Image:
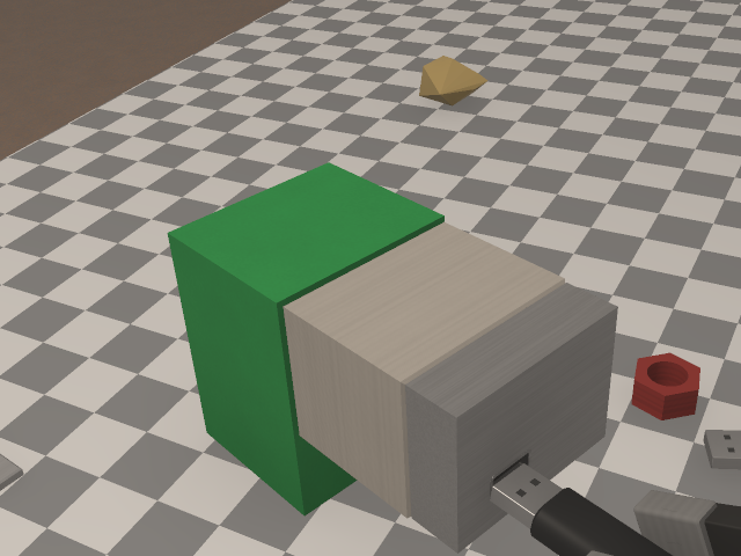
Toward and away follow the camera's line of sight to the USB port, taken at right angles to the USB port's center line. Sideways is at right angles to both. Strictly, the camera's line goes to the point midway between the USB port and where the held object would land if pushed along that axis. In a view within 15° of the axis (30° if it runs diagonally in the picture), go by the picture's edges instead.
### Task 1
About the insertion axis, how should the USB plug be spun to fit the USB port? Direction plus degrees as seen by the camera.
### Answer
CCW 7.1°
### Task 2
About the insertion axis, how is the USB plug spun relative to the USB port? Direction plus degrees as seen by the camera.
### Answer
CW 7.1°
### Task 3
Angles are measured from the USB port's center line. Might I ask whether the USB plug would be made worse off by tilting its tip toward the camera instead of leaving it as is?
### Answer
Yes
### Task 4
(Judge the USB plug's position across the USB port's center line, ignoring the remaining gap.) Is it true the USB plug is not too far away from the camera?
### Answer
Yes
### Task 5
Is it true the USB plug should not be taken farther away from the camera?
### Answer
No
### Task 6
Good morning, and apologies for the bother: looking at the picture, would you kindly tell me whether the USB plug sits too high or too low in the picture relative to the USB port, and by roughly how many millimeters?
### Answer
Too low, by 2.0 mm
